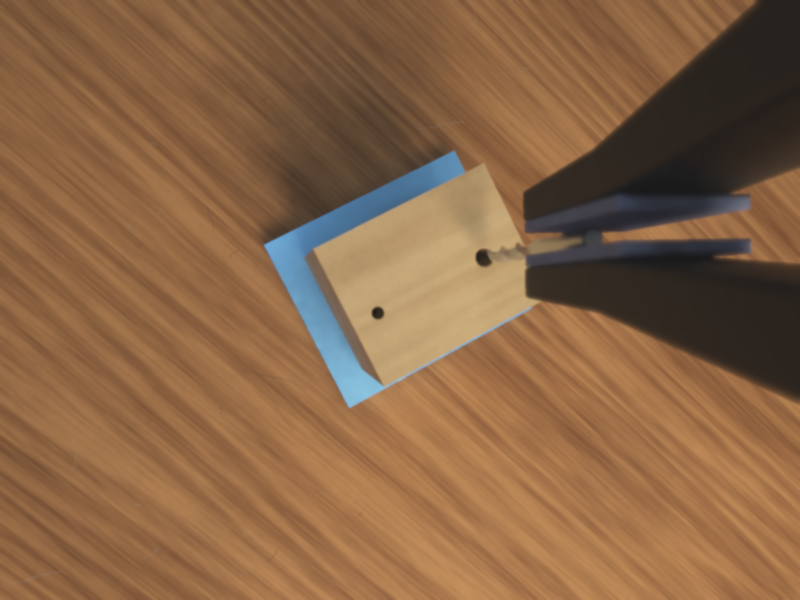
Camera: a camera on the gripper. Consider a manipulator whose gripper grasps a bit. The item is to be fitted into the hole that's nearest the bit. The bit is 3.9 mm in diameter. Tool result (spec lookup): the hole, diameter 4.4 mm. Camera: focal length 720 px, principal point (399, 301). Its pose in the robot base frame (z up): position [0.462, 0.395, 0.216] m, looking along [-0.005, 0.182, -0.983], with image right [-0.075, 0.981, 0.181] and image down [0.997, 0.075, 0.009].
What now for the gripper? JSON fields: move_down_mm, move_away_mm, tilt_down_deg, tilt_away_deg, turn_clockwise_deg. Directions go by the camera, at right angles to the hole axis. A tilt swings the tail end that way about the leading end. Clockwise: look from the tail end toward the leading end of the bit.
{"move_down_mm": 0.0, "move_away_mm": 0.0, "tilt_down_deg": 0, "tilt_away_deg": 0, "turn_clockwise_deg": 0}

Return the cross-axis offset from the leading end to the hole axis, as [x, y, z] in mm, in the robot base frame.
[0.0, 0.0, 0.0]

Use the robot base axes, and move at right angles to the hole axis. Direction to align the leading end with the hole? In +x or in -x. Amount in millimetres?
0.0 mm

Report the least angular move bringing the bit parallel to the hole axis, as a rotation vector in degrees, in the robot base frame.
[0, 0, 0]

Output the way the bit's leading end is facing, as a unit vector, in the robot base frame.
[0.00, -0.01, -1.00]

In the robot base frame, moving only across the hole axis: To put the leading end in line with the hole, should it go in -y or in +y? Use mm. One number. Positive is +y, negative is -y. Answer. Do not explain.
0.0
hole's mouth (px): (484, 257)
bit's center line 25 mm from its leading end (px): (531, 249)
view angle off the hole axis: 17.4 degrees
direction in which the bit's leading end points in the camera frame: [-0.19, -0.01, 0.98]
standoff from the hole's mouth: 6.0 mm
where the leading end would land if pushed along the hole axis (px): (484, 257)
